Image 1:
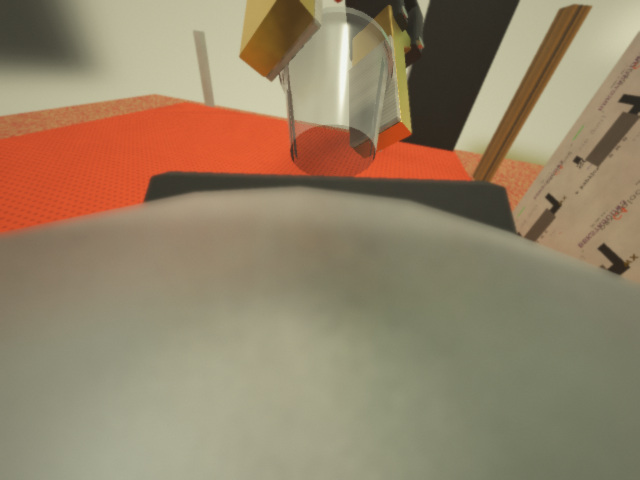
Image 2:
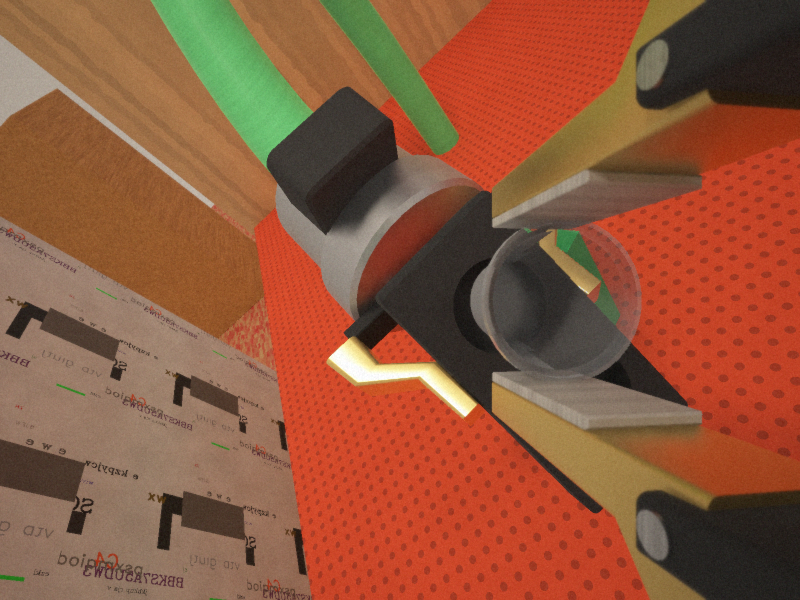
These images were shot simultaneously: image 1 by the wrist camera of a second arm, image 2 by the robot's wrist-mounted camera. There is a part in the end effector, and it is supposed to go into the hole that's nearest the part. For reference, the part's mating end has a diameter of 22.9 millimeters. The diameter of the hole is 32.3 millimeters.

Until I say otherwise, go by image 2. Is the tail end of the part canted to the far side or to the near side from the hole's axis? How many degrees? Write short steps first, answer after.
If it were straight, the part would be seen about 22° from end-on
It's seen about 21° from end-on
Its tail end leans 22 - 21 = 1° to the near side, so its leading end points to the far side
So: 1 degree to the near side

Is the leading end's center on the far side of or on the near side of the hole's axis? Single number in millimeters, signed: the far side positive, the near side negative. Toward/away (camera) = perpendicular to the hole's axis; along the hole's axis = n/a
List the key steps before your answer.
Image 2: leading end at (510, 300), hole at (500, 305)
Image 1: leading end at (332, 156), hole at (319, 239)
Let g be the gap along the axis, d the offset away from image 2's camera, and s the offset downward in image 2
s ≈ -1.6 mm
In image 2 it looks 2.6 mm out along the axis: 0.36 g + 0.93 d + 0.01 s = 2.6
In image 1 it looks 22.7 mm out along the axis: 0.95 g - 0.24 d - 0.22 s = 22.7
Solving: g = 22.1 mm, d = -5.7 mm
So: -5.7
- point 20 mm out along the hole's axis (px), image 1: (321, 174)
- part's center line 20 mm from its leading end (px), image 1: (334, 99)
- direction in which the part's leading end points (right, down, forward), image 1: [-0.04, 0.95, -0.31]
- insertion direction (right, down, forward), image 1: [-0.03, 0.94, -0.33]
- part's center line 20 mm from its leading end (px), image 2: (542, 300)
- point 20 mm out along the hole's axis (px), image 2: (526, 306)
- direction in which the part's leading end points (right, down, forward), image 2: [-0.12, 0.01, 0.99]
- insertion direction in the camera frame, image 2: [-0.14, 0.00, 0.99]
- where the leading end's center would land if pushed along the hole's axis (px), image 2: (483, 300)
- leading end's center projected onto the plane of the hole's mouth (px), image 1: (331, 233)
